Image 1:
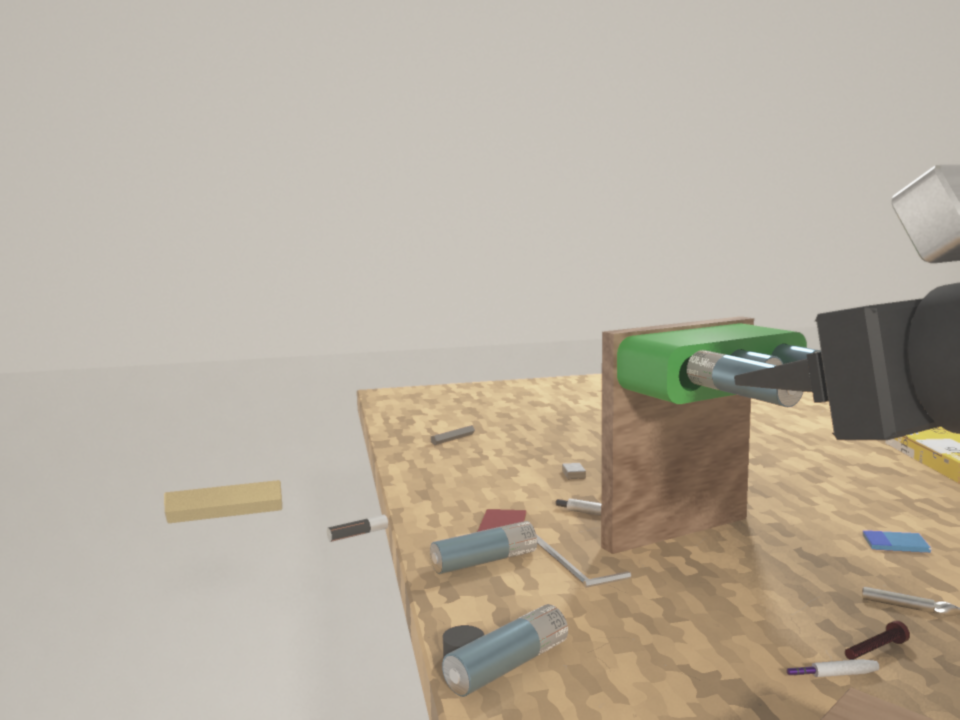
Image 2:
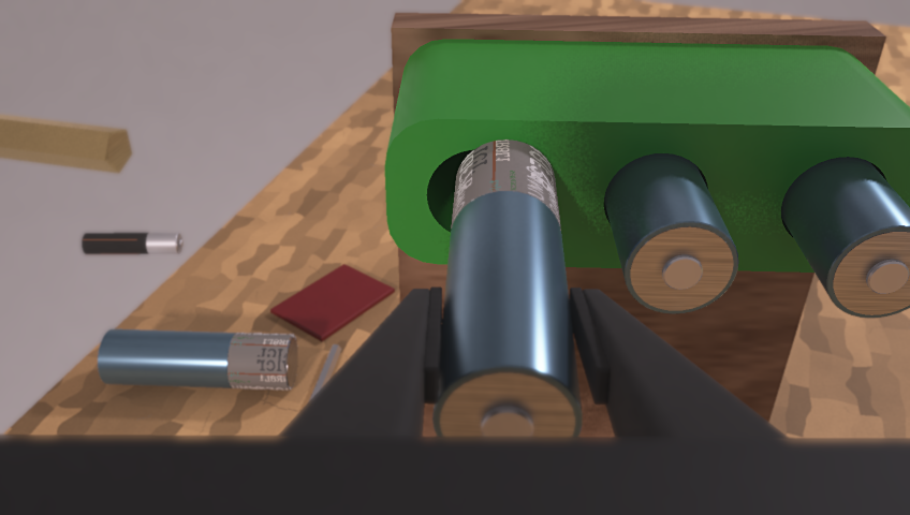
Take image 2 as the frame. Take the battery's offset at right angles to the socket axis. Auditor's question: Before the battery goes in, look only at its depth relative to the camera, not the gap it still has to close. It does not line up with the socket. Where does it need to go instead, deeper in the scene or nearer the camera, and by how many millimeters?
Deeper in the scene, 2.9 mm
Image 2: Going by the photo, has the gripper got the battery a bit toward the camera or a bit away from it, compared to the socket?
A bit toward the camera, 2.9 mm.
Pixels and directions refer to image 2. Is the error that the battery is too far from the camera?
No
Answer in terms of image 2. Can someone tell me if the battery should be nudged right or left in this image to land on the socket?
It should be nudged left.
